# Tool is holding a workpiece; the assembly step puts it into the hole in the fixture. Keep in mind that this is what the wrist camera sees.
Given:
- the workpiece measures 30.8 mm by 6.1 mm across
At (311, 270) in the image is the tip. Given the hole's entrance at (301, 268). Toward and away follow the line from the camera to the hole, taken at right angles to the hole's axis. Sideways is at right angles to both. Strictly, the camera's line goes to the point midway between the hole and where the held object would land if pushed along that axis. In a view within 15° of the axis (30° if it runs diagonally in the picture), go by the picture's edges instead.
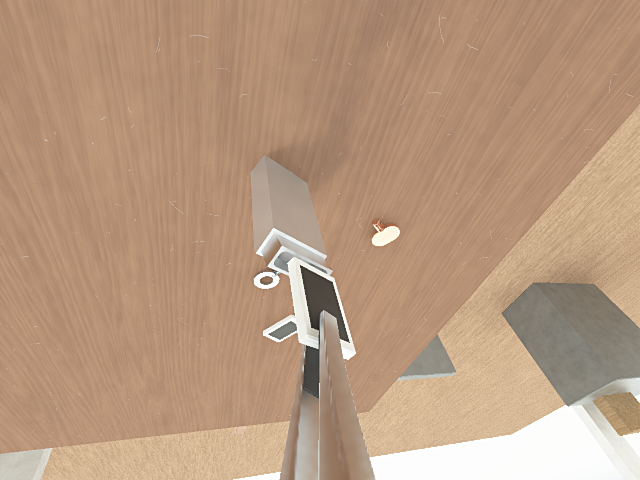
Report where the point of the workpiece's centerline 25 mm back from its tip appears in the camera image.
(319, 305)

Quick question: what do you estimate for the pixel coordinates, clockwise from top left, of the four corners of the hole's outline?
(282, 249), (329, 272), (318, 285), (271, 265)

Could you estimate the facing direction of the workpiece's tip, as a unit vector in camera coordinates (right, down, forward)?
[-0.18, -0.63, 0.76]

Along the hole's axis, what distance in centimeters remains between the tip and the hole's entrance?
0.69 cm

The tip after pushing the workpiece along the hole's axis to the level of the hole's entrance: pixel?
(307, 263)

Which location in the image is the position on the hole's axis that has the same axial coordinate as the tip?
(305, 275)

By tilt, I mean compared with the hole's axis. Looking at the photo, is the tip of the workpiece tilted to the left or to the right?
To the right.

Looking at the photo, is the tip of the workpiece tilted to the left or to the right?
To the right.

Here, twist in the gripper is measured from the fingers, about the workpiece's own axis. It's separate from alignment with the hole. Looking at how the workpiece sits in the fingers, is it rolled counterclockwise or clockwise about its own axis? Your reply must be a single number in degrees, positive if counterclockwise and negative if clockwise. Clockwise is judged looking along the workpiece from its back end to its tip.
-2
